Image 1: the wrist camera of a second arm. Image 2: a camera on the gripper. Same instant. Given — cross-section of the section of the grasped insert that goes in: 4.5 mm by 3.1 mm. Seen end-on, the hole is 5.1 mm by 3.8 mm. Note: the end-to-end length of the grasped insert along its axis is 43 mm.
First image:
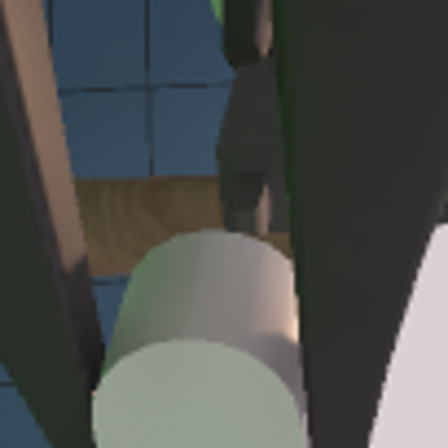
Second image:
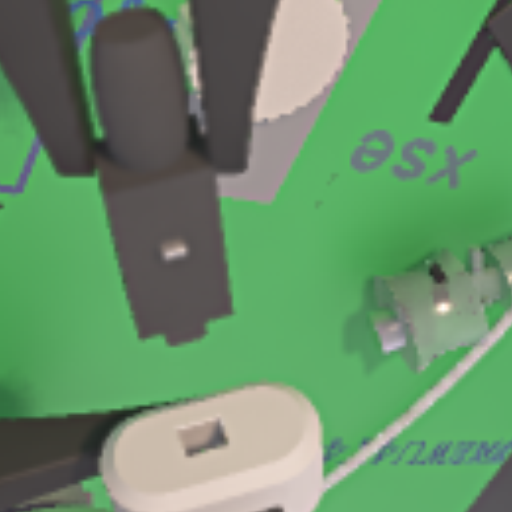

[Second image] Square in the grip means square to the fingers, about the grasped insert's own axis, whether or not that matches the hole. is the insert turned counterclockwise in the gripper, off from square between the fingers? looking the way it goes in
yes
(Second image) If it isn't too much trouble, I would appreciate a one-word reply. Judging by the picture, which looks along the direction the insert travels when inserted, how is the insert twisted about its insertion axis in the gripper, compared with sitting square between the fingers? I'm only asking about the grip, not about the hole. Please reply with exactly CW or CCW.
CCW
